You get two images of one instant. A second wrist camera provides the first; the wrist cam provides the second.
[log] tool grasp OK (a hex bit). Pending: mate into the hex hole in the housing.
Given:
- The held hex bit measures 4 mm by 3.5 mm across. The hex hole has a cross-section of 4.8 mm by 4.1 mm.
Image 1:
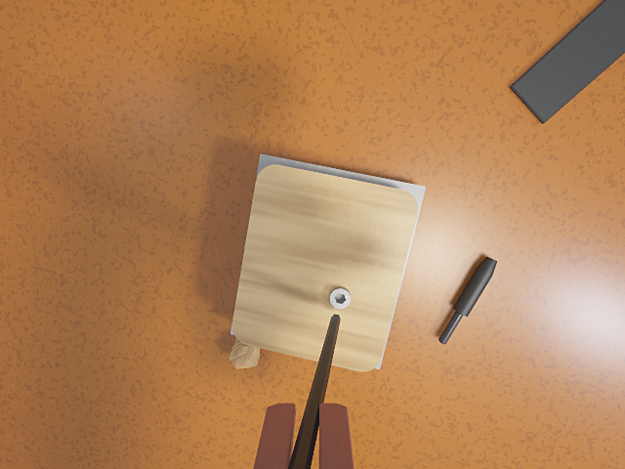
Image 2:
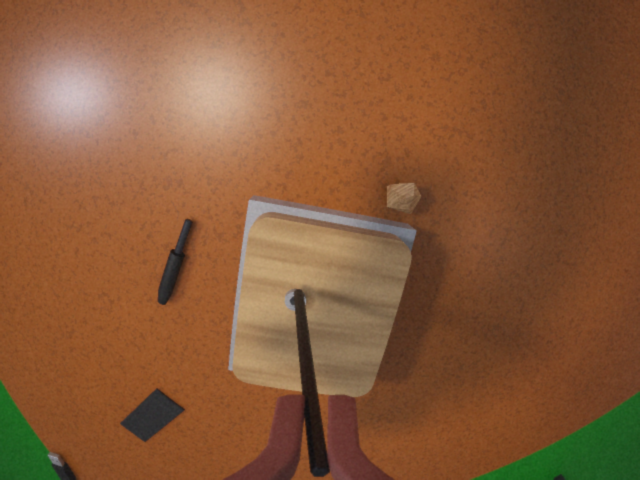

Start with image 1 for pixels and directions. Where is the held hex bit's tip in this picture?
[335, 318]

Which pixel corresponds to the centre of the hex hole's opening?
[340, 298]

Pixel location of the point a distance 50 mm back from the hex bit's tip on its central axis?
[319, 385]

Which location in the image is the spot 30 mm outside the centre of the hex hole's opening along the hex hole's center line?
[338, 329]

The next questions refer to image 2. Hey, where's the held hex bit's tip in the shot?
[298, 292]

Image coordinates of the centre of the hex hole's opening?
[295, 301]

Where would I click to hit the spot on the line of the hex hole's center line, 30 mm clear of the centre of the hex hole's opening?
[293, 339]

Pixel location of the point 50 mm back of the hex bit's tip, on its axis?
[307, 374]

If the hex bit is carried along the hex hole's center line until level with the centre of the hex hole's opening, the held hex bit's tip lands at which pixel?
[298, 287]

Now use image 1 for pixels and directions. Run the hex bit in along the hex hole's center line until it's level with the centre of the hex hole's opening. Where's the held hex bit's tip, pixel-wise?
[336, 312]

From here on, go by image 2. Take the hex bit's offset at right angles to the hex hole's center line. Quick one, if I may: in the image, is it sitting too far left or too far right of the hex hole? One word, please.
right

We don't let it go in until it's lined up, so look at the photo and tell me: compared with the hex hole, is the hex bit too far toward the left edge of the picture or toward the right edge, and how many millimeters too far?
Toward the right edge, 1.2 mm

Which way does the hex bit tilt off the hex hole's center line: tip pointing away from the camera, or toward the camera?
Toward

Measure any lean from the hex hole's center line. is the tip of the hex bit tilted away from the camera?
no

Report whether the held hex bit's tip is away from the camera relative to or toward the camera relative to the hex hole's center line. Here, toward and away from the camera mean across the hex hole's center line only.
Toward

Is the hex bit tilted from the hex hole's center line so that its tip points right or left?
Left
